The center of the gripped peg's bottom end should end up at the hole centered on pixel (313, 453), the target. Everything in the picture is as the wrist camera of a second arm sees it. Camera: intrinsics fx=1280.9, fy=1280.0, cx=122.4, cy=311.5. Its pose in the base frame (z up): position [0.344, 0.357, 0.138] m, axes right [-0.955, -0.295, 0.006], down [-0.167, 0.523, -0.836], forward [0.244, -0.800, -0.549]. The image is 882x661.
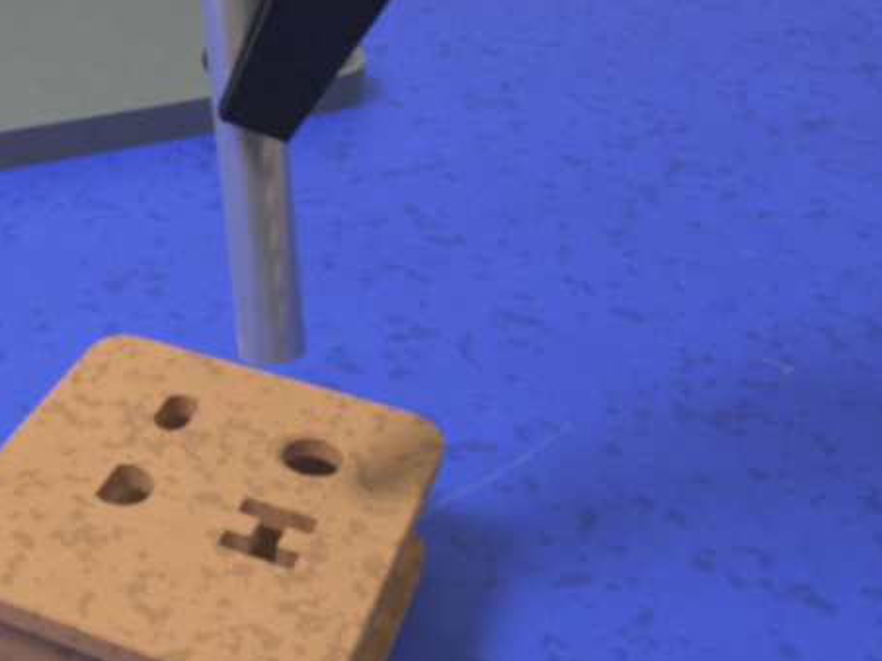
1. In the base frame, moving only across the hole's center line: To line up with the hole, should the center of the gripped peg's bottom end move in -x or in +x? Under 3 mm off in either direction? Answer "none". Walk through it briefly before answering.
Move right ≈ 6.3 mm, along [-0.99, -0.13, 0.00]
Move away from the camera ≈ 12.2 mm, along [0.13, -0.99, 0.00]
x: 6.3 × -0.99 + 12.2 × 0.13 = -4.7 mm
Final answer: -x
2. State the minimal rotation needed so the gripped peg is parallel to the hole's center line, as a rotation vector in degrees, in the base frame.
[-11, -12, 0]
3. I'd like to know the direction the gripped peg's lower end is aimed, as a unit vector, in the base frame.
[-0.20, 0.18, -0.96]
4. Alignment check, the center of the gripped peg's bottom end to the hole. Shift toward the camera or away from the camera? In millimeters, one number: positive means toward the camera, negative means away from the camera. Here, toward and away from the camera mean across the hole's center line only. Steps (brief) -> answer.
Lower end at [273, 352], hole at [313, 453]
Gap along the axis ≈ 24.6 mm
Pushed straight in, it lands at [259, 507]
Its miss has a component of 59.6 px toward the camera
Scale that way ≈ 4.87 px/mm
Offset = 59.6 / 4.87 = 12.2 mm
Final answer: -12.2
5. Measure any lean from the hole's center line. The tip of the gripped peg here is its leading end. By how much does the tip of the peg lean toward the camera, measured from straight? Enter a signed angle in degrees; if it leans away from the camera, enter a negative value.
12°
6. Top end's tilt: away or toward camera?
away
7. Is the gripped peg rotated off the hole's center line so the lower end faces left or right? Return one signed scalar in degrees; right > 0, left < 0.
+10
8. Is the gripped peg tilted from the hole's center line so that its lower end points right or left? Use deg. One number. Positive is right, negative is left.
+10
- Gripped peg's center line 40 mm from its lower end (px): [239, 14]
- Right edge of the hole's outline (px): [344, 456]
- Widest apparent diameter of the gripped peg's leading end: 68 px
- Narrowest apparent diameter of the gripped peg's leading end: 25 px
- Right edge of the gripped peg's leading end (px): [306, 350]
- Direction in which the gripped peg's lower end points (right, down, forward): [0.13, 0.93, 0.33]
